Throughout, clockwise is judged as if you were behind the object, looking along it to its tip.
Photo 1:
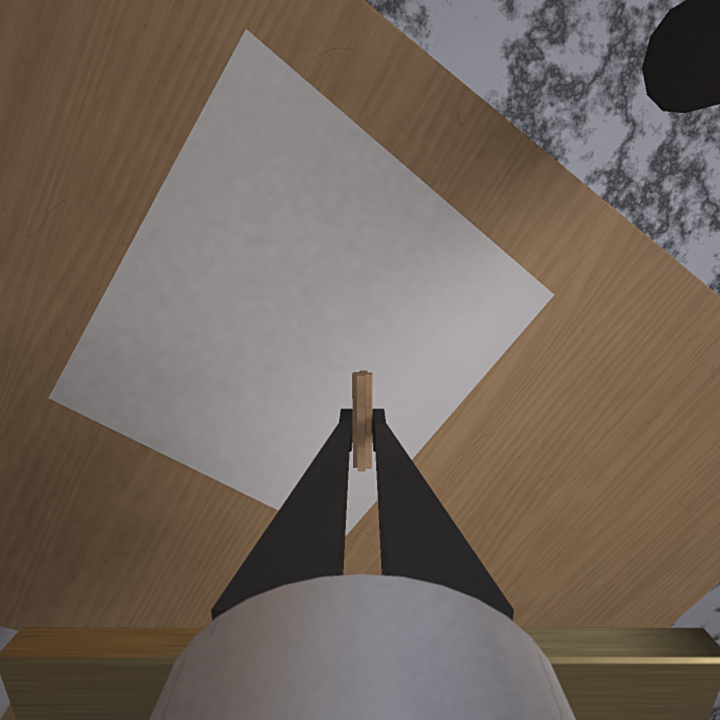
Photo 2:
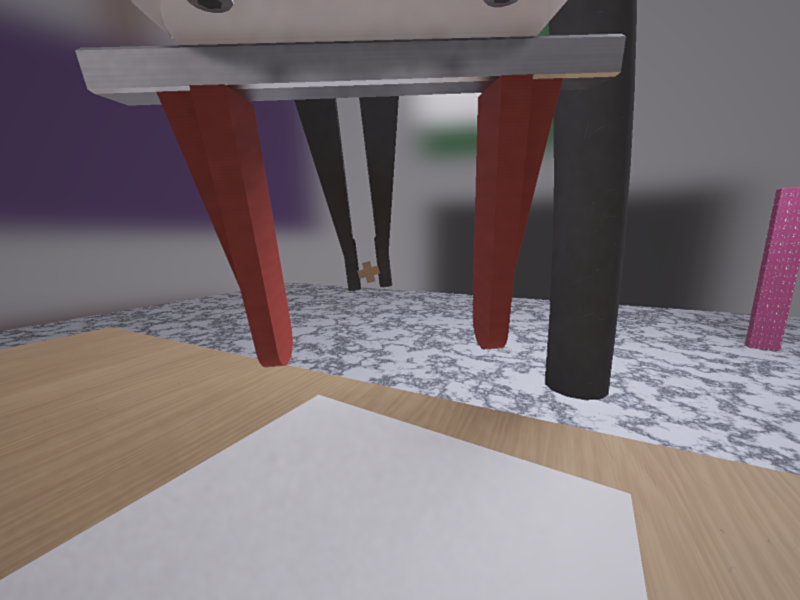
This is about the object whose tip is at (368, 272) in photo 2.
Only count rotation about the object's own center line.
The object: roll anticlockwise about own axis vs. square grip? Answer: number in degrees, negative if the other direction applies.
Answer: -8
